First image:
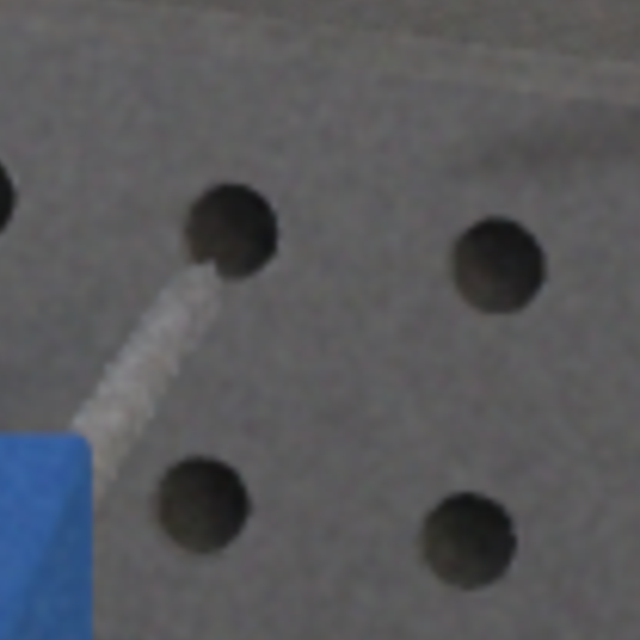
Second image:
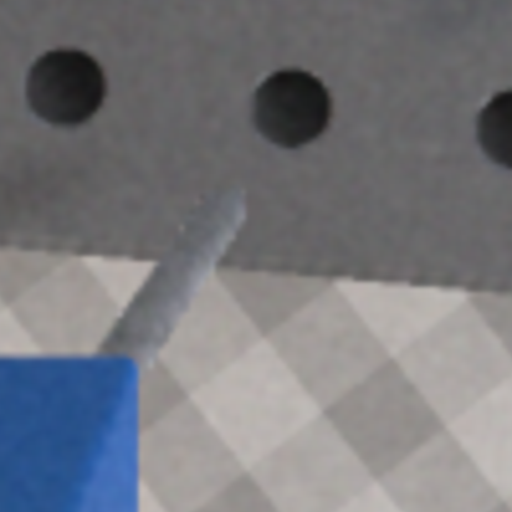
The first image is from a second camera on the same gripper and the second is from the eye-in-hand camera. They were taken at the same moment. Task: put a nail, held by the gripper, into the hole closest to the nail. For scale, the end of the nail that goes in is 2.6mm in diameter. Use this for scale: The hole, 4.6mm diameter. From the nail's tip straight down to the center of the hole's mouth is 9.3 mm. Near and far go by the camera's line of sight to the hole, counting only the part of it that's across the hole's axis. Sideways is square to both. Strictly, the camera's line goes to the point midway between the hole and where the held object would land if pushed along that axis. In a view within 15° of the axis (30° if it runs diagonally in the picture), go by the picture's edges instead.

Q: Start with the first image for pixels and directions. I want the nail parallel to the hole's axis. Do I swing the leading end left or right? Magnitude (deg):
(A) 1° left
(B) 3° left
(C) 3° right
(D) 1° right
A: C

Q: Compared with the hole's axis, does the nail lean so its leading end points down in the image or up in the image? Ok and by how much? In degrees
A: Up, 1°

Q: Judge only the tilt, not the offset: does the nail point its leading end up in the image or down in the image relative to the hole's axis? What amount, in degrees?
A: Up, 1°

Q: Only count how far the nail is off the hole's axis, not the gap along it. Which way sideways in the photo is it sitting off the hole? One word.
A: right
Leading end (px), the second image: [237, 187]
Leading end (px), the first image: [211, 266]
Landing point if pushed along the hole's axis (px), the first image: [262, 206]
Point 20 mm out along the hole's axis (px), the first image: [109, 374]

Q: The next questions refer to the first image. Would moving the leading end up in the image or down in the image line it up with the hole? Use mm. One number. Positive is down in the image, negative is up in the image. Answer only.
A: 1
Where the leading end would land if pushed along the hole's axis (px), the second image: [263, 133]
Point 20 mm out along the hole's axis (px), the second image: [233, 232]
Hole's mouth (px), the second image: [290, 110]
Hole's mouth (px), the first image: [230, 234]
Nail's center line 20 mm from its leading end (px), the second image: [149, 319]
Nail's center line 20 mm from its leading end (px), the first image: [105, 428]
